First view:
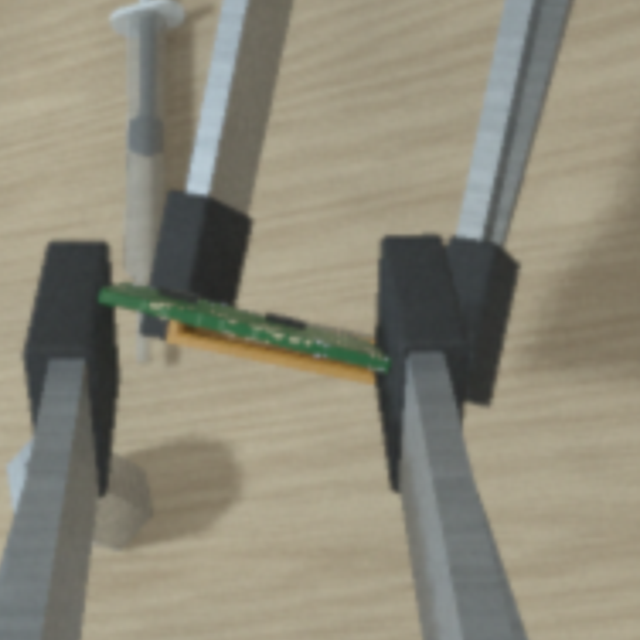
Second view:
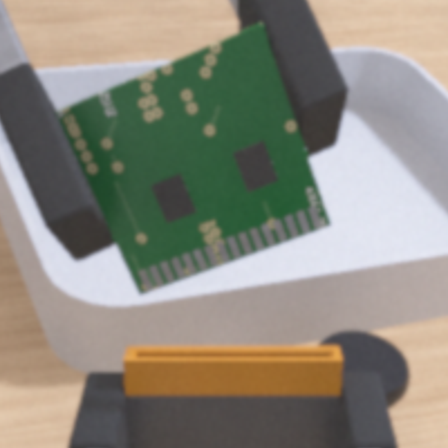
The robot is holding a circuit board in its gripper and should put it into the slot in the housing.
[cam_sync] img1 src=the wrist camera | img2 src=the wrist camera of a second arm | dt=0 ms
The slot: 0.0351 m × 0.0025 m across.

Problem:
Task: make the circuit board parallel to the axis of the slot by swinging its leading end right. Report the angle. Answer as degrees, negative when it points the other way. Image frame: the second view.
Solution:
-21.7
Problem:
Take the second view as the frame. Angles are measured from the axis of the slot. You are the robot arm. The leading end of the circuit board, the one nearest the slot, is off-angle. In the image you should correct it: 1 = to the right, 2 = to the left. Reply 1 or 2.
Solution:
2
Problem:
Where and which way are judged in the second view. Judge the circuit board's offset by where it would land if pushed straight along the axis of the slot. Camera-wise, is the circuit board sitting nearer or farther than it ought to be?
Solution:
nearer
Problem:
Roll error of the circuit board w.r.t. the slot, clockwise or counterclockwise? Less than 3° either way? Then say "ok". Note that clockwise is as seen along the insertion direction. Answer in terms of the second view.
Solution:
clockwise
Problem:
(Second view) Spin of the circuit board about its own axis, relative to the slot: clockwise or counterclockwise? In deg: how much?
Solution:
3.7° clockwise
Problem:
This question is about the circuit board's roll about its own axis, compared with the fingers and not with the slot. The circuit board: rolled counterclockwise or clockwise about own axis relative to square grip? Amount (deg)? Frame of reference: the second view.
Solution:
14.6° clockwise
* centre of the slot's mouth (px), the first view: (285, 345)
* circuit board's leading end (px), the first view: (245, 316)
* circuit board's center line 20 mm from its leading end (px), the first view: (245, 325)
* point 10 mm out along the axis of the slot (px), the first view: (262, 345)
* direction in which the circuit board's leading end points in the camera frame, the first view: [0.00, -0.10, 1.00]
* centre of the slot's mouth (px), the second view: (232, 353)
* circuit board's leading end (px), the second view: (233, 260)
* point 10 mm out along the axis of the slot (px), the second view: (232, 300)
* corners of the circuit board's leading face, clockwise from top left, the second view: (141, 292), (331, 223), (331, 226), (139, 296)
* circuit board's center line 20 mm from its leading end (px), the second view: (185, 144)
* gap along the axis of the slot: 18.5 mm
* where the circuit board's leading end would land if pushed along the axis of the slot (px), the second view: (233, 362)
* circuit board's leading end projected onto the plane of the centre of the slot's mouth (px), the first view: (290, 319)
